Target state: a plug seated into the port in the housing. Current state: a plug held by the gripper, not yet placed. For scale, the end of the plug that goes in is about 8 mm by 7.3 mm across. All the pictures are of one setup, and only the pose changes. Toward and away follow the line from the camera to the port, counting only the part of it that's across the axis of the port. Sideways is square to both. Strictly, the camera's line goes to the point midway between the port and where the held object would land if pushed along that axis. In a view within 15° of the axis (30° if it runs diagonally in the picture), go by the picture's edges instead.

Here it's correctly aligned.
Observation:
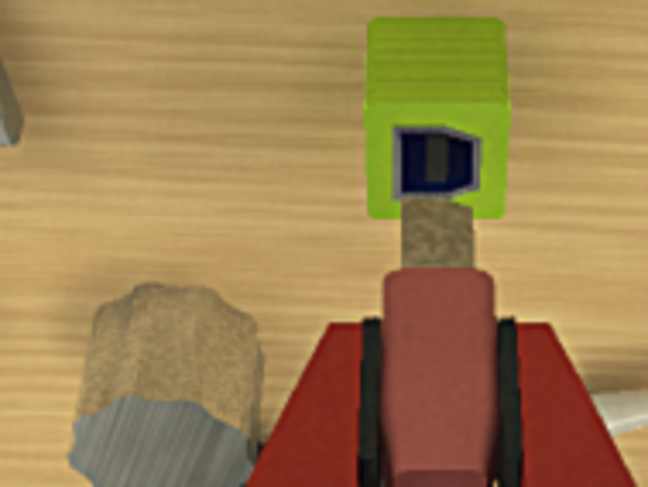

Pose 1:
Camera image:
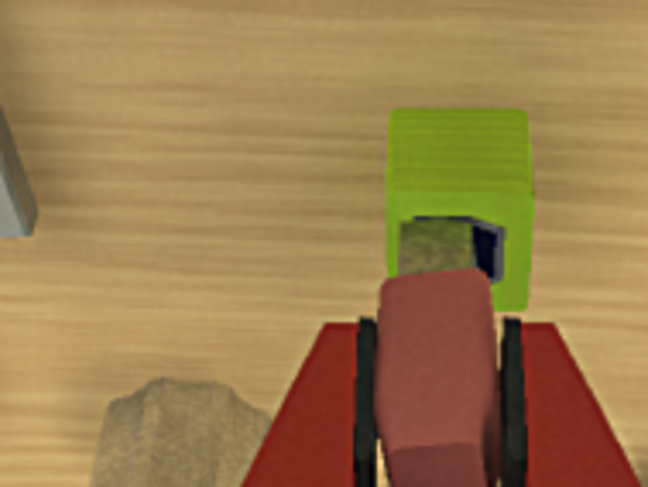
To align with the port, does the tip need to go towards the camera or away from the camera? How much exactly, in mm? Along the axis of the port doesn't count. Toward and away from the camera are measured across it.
Away, 1.2 mm
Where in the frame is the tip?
(439, 248)
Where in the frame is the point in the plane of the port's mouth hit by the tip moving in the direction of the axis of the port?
(439, 245)
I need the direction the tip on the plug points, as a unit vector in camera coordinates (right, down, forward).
[0.01, -0.64, 0.77]

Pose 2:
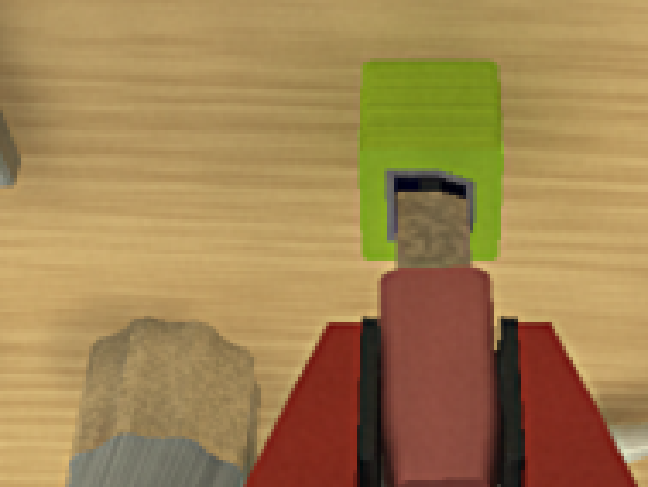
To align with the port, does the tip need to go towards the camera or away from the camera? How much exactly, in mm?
Away, 4.8 mm
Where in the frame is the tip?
(431, 218)
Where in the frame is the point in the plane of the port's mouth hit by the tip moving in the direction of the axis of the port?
(431, 172)
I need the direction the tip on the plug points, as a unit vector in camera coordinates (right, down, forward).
[-0.02, -0.79, 0.62]

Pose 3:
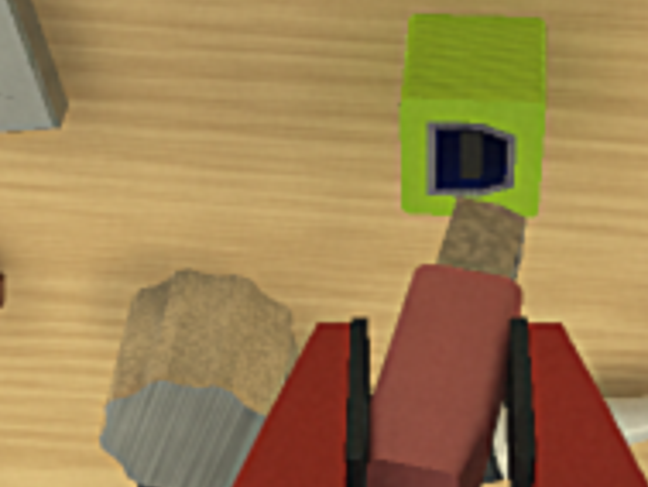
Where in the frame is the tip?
(490, 230)
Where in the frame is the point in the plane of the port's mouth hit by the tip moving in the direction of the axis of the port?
(492, 161)
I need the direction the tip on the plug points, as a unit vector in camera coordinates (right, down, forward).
[0.22, -0.73, 0.65]

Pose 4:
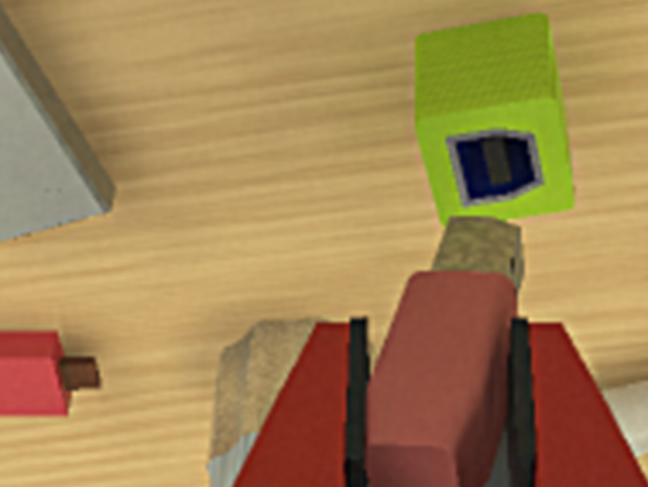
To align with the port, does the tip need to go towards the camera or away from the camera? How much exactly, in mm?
Towards, 0.7 mm
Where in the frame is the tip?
(488, 247)
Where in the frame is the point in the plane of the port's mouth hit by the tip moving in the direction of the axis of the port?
(485, 171)
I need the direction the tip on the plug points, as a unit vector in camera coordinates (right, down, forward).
[0.22, -0.65, 0.73]

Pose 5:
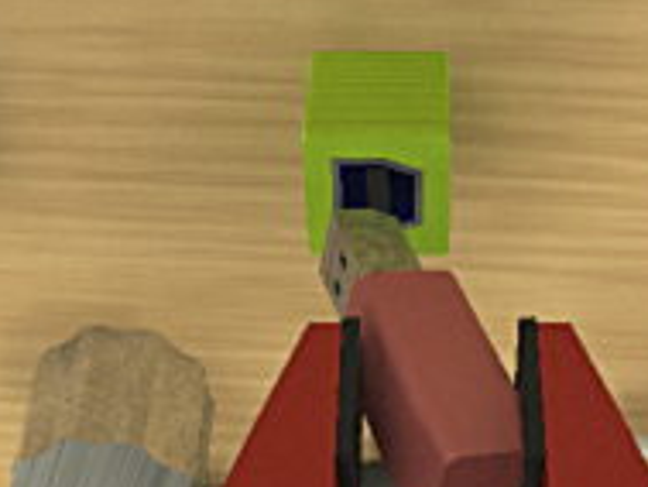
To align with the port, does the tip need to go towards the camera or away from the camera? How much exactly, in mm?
Towards, 1.0 mm
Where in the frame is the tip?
(357, 238)
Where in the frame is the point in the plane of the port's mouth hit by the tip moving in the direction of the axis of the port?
(359, 204)
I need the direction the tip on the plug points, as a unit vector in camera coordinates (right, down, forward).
[-0.33, -0.68, 0.66]

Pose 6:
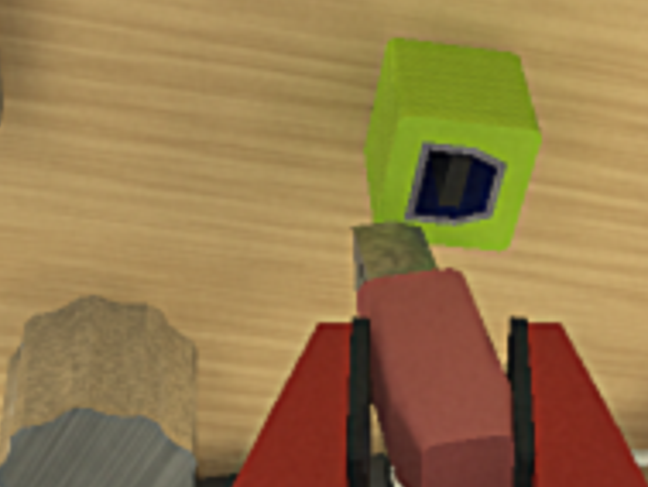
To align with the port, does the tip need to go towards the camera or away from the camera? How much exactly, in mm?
Towards, 2.1 mm
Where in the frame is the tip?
(387, 252)
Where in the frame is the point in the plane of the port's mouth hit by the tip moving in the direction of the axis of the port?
(382, 215)
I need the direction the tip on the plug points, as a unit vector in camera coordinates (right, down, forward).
[-0.21, -0.62, 0.76]

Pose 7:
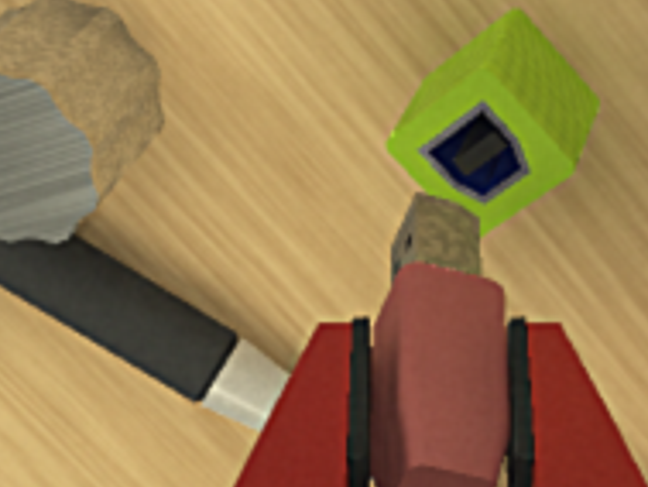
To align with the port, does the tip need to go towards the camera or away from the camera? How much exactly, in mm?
Towards, 1.7 mm
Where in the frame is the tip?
(436, 226)
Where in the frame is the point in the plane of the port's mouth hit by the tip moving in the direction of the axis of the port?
(467, 166)
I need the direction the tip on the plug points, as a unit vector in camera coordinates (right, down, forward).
[0.00, -0.75, 0.66]
